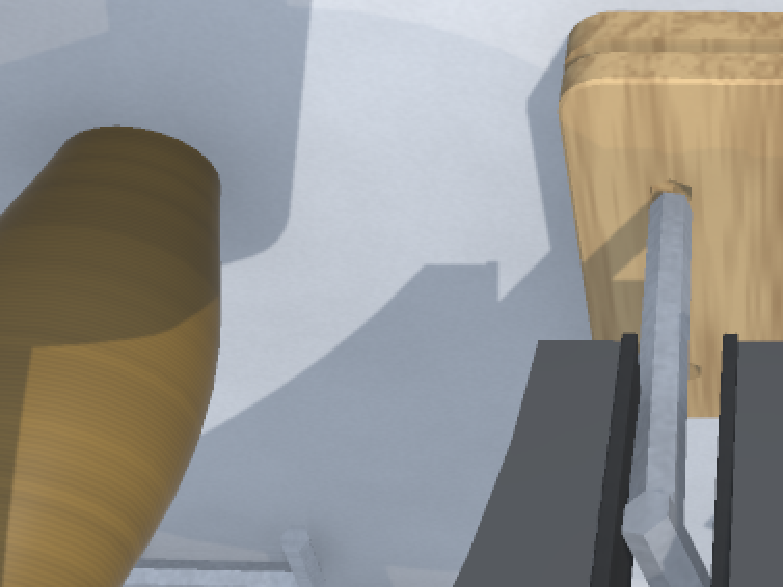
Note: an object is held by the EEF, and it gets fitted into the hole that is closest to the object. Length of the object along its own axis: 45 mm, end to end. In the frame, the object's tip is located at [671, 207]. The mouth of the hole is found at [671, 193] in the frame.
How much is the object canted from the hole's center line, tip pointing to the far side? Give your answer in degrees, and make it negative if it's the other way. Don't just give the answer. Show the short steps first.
If it were straight, the object would be seen about 56° from end-on
It's seen about 35° from end-on
Its rear end leans 56 - 35 = 21° to the near side, so its tip points to the far side
Final answer: 21
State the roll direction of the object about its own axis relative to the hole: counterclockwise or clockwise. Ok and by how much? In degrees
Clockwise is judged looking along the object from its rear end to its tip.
Counterclockwise, 19°
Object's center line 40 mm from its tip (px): [656, 504]
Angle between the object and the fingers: 7°
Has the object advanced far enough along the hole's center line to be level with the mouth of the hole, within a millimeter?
Yes
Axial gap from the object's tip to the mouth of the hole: 1.0 mm
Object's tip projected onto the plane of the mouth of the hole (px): [671, 199]
